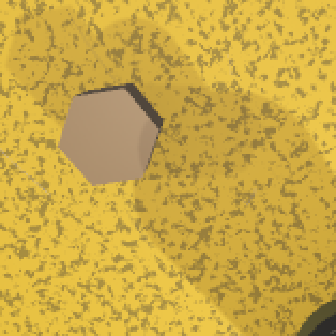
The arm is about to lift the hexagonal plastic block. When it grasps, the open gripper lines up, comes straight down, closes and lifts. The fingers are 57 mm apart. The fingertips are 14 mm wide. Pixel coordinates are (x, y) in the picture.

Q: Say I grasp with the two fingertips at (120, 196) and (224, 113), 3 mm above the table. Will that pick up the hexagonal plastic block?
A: No
